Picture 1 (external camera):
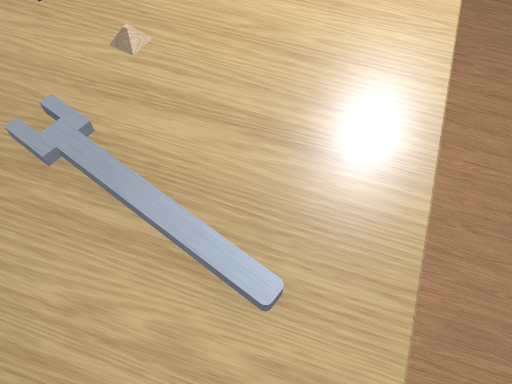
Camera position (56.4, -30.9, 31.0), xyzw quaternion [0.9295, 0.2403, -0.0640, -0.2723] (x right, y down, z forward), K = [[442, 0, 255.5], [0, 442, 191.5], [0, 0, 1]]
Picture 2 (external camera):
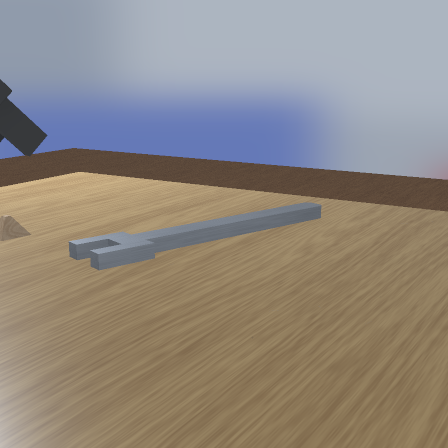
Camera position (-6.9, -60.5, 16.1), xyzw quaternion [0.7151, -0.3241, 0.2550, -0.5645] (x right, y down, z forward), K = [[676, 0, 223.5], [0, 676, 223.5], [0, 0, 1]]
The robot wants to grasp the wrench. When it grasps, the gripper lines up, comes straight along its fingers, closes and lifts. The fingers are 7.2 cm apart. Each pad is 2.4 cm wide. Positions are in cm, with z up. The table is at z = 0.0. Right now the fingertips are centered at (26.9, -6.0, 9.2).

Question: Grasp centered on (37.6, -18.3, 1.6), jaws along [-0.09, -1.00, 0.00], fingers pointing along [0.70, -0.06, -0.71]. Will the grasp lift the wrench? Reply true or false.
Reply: true
